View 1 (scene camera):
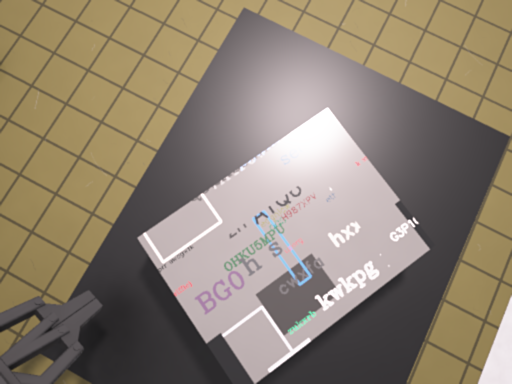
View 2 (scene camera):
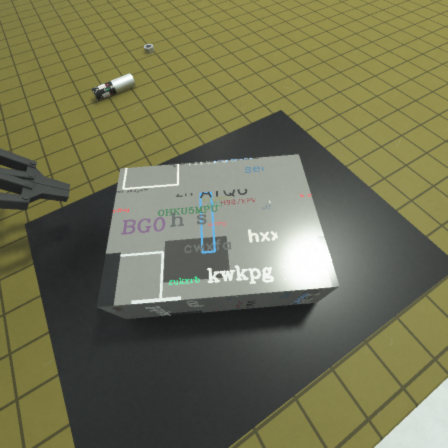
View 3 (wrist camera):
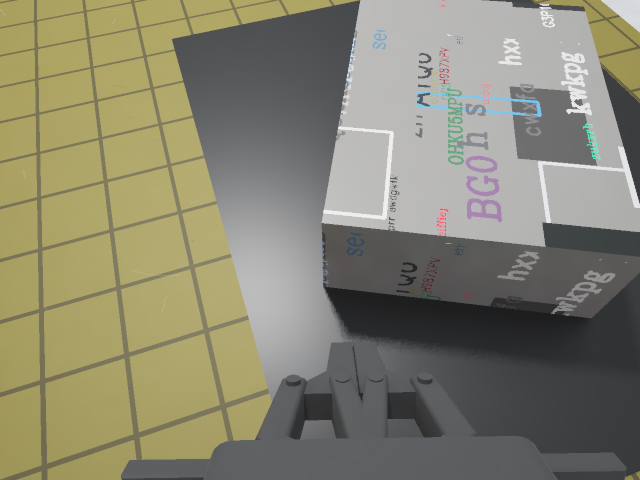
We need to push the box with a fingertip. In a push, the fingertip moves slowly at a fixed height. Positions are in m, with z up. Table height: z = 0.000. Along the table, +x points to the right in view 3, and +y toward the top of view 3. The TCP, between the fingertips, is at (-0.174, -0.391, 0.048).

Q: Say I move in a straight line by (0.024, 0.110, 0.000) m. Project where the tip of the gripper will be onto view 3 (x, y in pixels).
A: (393, 140)

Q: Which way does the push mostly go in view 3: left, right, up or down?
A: up

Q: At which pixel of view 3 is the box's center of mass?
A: (462, 136)

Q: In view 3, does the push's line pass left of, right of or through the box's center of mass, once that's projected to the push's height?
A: Left of it

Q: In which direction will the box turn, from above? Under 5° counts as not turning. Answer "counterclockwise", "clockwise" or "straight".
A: clockwise
